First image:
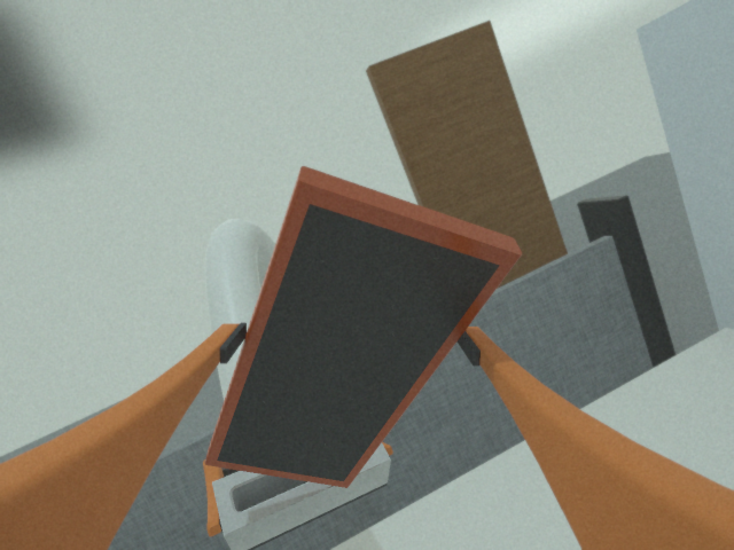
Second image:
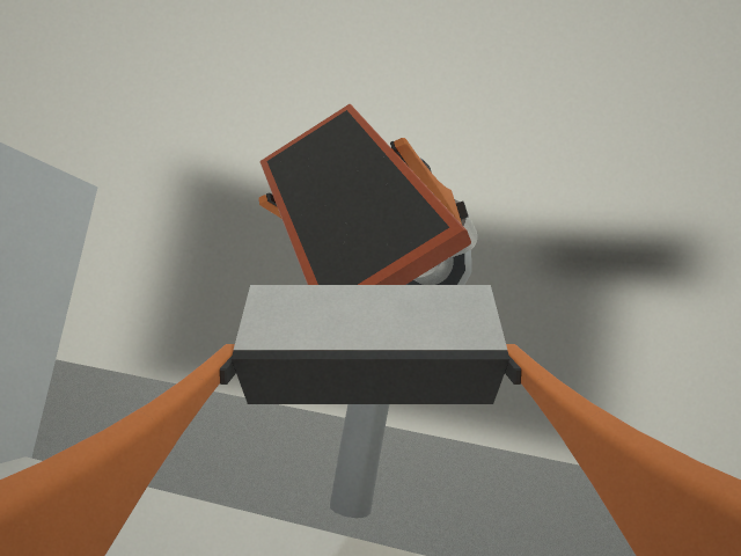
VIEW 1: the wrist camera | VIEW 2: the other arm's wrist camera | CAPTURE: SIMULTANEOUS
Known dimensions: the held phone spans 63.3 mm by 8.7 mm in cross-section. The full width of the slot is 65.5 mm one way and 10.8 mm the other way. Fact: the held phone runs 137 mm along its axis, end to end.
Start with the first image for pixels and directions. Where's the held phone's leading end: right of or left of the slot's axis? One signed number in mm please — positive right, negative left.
-9.6

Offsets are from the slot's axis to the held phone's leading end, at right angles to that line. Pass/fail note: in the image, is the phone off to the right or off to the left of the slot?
Off to the left

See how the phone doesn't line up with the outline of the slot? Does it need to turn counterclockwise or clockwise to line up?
counterclockwise

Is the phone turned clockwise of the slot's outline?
Yes.

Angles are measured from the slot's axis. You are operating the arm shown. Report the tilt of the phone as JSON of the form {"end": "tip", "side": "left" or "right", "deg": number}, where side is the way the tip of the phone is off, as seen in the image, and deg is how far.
{"end": "tip", "side": "left", "deg": 20}

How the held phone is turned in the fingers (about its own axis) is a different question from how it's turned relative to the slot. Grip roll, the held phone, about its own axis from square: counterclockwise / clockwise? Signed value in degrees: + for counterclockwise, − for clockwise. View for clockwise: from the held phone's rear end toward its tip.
1

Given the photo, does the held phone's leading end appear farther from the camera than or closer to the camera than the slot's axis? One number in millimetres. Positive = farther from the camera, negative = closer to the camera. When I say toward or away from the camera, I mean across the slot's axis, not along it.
-2.7

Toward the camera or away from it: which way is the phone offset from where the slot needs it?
Toward
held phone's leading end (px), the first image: [280, 467]
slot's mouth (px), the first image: [303, 470]
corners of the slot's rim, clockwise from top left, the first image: [230, 489], [362, 433], [371, 452], [236, 512]
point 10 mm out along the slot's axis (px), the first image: [302, 460]
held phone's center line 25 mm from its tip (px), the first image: [296, 437]
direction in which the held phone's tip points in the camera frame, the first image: [-0.37, 0.73, 0.57]
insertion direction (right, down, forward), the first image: [-0.03, 0.73, 0.68]
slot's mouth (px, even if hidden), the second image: [370, 308]
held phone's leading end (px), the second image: [396, 280]
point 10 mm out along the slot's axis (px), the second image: [370, 288]
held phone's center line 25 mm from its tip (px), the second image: [373, 243]
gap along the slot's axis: 14.9 mm
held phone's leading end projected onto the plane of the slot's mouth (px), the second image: [398, 310]
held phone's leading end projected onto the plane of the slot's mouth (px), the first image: [283, 481]

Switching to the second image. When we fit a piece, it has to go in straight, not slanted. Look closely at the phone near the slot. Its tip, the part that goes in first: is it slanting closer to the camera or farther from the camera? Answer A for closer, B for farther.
A

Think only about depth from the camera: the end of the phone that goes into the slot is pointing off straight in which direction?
Toward the camera
